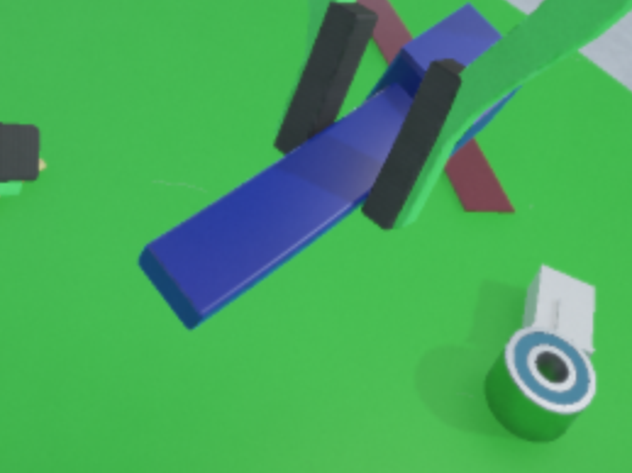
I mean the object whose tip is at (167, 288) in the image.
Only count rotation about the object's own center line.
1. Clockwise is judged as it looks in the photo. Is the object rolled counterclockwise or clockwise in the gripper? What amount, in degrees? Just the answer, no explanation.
Clockwise, 18.3°
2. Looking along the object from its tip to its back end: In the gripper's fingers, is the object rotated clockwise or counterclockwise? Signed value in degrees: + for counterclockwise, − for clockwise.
-18.3
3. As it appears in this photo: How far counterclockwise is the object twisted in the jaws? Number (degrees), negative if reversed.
-18.3
